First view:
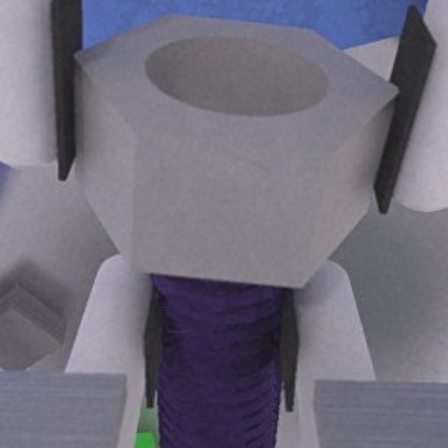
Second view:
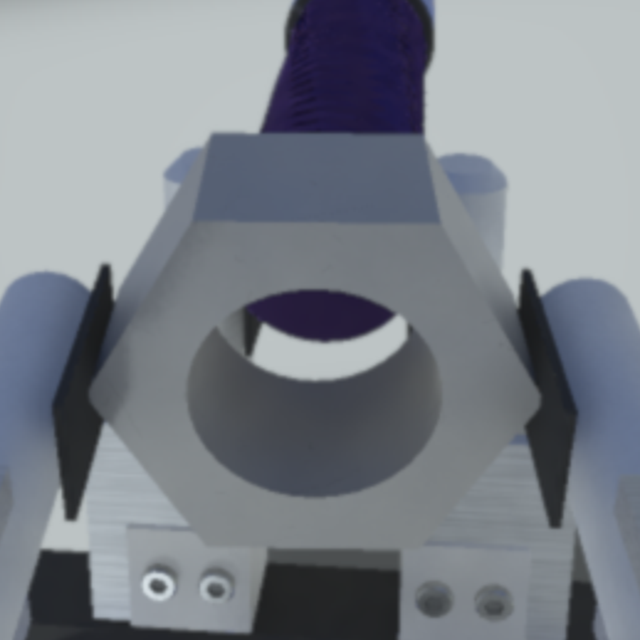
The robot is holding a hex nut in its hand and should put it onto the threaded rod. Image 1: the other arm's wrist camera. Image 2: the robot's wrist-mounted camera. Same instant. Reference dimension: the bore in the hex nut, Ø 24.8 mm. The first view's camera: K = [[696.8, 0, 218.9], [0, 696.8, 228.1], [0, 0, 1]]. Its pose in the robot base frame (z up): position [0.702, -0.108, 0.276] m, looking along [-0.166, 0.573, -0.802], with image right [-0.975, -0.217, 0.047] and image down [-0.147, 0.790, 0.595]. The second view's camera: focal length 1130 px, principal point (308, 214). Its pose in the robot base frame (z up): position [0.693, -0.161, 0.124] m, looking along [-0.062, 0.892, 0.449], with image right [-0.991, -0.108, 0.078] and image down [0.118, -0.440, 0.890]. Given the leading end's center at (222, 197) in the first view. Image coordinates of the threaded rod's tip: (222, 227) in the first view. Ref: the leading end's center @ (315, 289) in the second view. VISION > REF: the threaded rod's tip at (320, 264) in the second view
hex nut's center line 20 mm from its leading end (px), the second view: (314, 396)
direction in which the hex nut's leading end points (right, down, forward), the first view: [-0.10, 0.80, 0.60]
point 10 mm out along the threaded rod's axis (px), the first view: (223, 174)
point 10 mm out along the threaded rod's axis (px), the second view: (312, 311)
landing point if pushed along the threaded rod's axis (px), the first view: (221, 227)
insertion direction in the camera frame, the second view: [0.10, -0.47, 0.88]
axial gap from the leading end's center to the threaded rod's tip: 5.7 mm
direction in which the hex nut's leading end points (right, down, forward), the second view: [0.01, -0.46, 0.89]
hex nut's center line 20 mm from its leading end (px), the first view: (237, 75)
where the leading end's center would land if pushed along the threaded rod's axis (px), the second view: (320, 264)
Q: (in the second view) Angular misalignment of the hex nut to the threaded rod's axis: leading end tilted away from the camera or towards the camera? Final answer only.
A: away
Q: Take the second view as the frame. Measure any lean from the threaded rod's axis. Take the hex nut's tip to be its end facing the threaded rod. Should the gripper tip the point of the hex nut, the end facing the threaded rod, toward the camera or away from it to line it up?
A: Toward the camera
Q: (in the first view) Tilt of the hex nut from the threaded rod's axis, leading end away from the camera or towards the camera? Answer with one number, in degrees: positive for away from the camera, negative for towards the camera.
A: -1
